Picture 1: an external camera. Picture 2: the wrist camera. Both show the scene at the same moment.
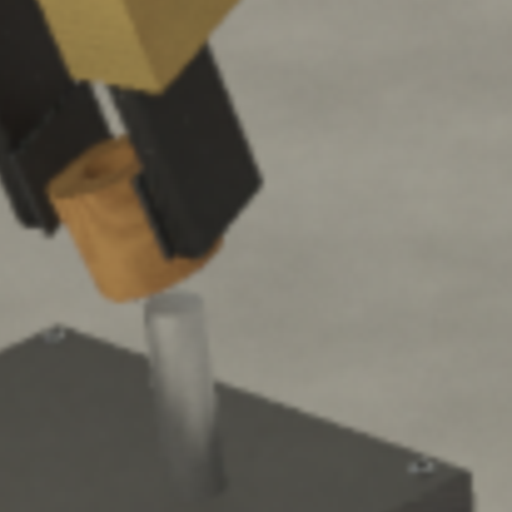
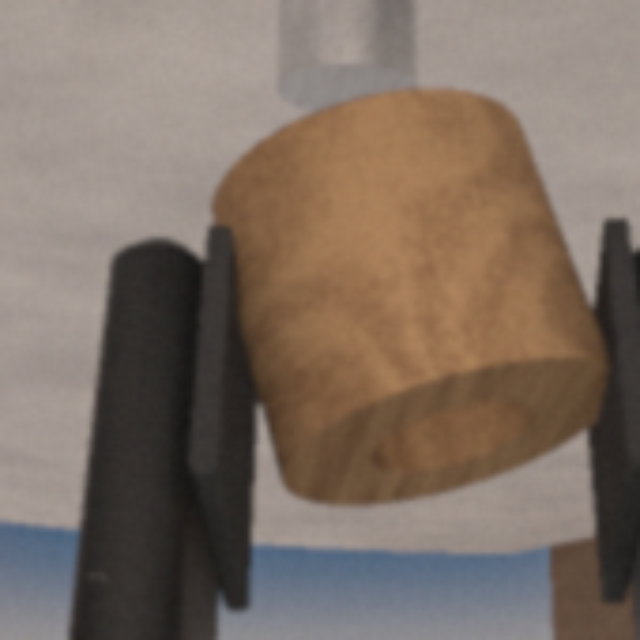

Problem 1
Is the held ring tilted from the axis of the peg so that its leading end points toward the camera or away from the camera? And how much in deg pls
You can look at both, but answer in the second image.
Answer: Away, 11.2 degrees
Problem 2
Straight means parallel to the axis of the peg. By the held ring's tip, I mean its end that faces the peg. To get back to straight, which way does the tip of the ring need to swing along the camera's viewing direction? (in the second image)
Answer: Toward the camera
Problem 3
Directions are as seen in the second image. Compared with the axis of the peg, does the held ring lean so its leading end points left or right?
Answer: Left
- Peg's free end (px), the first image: [173, 303]
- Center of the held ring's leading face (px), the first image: [163, 266]
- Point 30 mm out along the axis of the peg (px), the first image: [150, 125]
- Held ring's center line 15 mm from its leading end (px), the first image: [121, 184]
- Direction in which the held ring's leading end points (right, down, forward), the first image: [0.36, 0.85, 0.39]
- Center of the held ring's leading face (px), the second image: [368, 176]
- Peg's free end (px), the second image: [347, 90]
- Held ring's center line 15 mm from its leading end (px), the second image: [433, 379]
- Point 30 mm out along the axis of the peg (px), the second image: [349, 540]
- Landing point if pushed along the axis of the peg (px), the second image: [367, 91]
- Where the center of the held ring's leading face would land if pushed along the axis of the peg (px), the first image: [167, 301]
